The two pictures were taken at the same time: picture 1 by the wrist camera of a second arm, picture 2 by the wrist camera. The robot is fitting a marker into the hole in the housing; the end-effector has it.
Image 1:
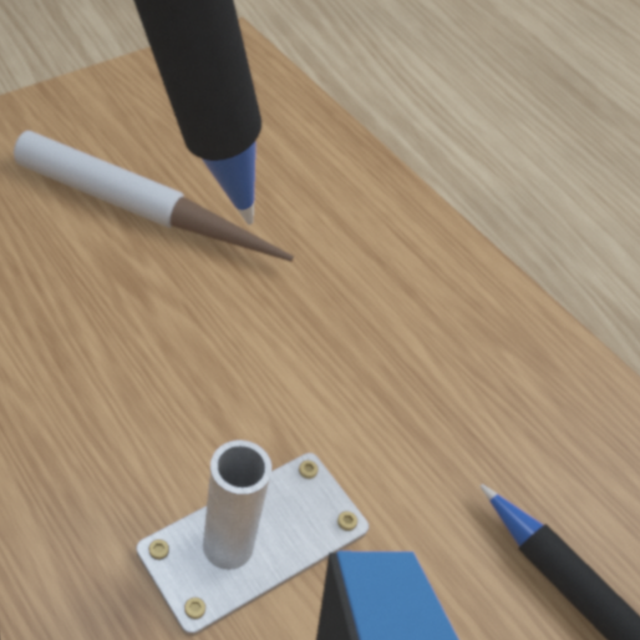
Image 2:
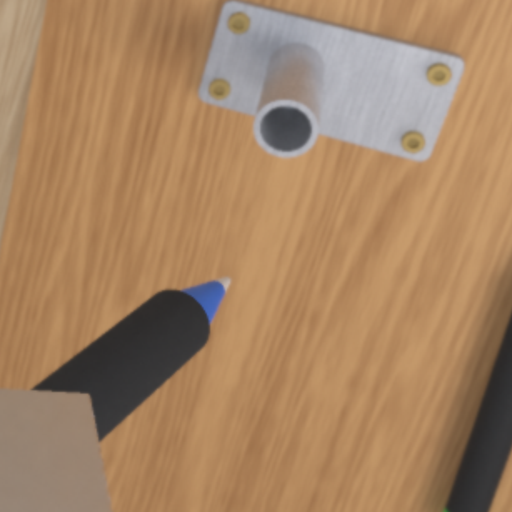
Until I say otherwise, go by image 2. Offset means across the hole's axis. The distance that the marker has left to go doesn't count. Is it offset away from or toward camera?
Toward
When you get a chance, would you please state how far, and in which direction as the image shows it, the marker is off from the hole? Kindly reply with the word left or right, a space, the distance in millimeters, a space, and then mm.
left 5.3 mm
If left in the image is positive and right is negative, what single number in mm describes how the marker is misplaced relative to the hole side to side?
+5.3 mm
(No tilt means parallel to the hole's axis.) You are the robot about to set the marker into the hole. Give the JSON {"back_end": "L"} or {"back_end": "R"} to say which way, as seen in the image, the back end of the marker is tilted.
{"back_end": "L"}
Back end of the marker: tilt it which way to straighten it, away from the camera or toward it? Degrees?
Away from the camera, 4°
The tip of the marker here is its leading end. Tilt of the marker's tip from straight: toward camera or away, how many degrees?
Away, 4°
